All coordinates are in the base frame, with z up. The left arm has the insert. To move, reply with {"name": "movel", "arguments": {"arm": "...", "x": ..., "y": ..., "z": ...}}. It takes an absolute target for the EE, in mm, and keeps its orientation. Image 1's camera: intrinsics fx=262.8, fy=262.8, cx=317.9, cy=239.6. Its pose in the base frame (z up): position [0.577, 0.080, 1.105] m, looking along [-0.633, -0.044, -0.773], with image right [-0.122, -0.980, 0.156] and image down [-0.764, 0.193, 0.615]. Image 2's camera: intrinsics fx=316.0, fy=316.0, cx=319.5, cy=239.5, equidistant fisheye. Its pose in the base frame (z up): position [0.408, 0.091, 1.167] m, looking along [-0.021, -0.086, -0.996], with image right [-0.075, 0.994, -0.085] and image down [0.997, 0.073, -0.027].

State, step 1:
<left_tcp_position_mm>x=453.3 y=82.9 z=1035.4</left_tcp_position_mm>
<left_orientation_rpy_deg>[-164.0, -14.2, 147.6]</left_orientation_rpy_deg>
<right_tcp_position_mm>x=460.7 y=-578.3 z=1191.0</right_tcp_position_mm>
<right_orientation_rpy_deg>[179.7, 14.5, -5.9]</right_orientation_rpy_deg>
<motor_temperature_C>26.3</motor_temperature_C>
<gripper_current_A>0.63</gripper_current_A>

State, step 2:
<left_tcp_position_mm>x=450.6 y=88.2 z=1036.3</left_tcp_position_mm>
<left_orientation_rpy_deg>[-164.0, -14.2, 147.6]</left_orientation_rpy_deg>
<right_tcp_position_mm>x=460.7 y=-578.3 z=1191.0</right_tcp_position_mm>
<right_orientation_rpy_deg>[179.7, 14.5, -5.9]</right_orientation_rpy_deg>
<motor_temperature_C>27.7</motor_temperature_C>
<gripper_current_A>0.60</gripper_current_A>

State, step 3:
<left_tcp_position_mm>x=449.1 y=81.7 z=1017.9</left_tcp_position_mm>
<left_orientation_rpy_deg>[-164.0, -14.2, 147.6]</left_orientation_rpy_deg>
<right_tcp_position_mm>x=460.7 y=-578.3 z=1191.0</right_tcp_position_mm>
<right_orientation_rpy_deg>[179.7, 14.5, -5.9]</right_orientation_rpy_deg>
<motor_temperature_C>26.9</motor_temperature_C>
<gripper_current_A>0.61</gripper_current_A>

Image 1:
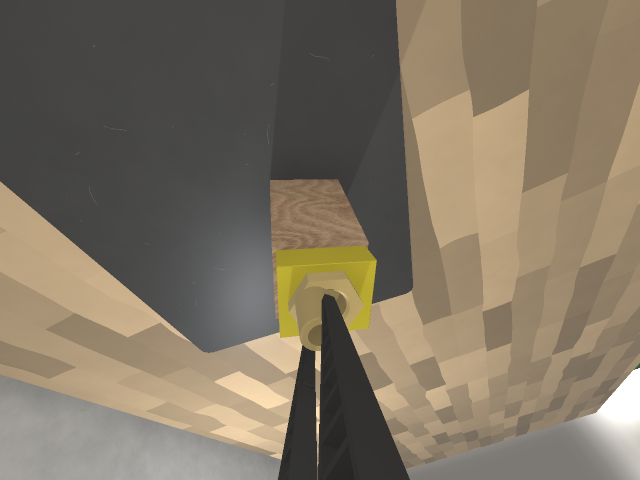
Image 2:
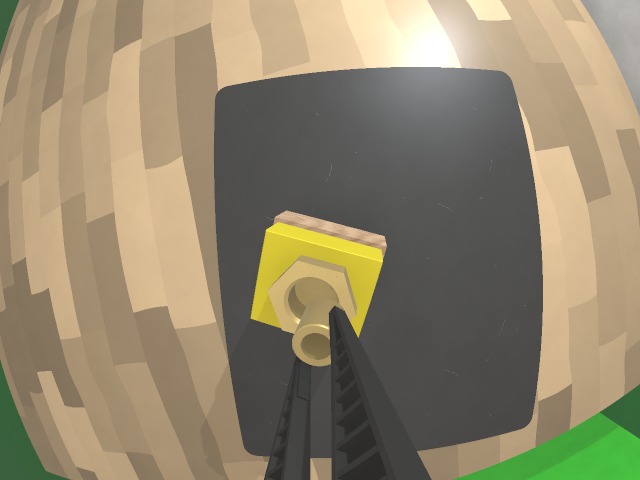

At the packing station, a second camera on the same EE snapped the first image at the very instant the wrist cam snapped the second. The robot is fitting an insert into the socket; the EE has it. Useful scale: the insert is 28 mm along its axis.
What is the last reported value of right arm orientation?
[179.7, 14.5, -5.9]
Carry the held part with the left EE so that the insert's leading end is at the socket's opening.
{"name": "movel", "arguments": {"arm": "left", "x": 441.6, "y": 74.0, "z": 1019.4}}
